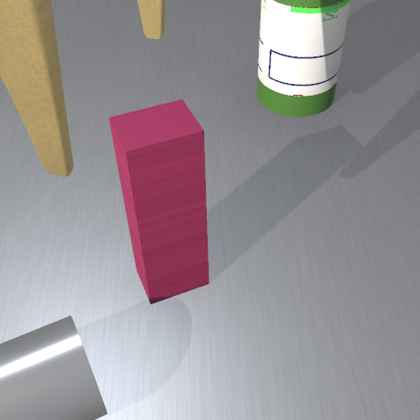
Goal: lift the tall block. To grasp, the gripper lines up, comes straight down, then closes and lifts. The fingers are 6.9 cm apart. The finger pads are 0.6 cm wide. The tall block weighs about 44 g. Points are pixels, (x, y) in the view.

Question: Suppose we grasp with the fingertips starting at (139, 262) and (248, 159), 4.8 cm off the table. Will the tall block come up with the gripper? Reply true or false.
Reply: false
